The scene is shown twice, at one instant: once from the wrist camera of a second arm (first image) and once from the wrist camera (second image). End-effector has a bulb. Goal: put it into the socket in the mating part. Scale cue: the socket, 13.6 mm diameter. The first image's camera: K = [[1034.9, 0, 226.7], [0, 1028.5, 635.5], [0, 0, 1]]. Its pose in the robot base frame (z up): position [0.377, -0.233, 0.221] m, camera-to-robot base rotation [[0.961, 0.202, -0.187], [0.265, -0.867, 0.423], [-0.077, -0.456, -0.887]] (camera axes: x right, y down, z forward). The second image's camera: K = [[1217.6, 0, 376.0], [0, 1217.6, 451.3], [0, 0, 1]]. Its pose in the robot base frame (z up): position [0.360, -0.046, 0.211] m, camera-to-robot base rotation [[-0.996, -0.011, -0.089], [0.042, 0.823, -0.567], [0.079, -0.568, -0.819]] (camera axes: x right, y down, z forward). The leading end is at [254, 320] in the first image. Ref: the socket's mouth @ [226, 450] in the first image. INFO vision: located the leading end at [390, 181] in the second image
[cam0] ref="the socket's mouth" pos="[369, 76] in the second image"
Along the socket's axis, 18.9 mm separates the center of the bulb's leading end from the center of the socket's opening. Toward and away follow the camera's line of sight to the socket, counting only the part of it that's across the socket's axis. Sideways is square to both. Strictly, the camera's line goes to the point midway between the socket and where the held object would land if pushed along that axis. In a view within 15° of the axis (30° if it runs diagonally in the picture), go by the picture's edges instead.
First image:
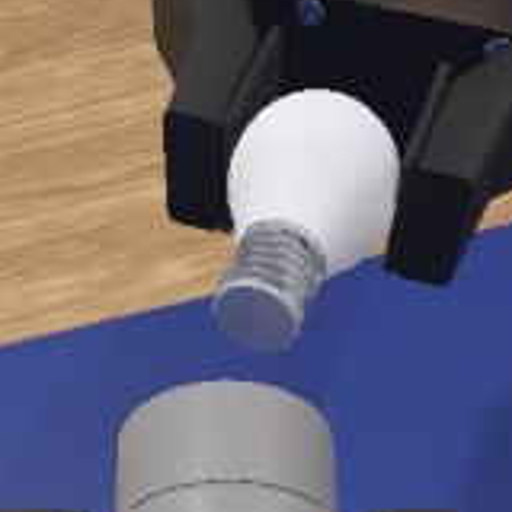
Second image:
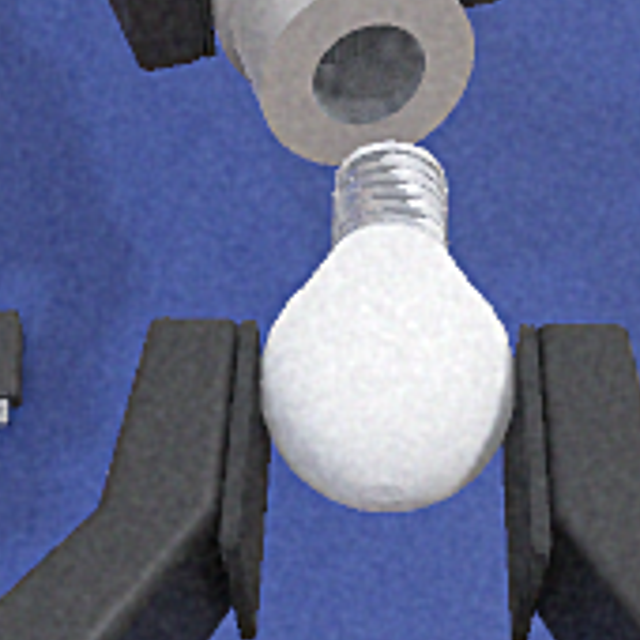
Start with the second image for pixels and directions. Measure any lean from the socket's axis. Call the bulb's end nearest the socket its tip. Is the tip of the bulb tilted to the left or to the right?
The tip is tilted to the right.
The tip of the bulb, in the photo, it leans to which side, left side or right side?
right
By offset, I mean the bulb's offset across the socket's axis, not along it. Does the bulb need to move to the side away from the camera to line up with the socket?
Yes
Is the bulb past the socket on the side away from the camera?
No
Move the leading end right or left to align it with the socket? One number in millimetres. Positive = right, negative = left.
3
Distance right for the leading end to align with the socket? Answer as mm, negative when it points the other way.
3
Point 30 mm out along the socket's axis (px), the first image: [224, 264]
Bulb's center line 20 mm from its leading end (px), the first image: [300, 216]
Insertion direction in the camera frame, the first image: [0.01, 0.90, -0.43]
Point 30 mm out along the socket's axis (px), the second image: [460, 257]
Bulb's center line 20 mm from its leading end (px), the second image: [388, 331]
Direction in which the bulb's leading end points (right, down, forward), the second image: [0.02, -0.84, 0.54]
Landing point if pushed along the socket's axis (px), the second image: [337, 71]
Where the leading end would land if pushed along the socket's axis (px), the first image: [257, 442]
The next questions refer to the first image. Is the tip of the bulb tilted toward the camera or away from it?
toward
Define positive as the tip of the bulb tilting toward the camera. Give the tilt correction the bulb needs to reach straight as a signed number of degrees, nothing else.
-3
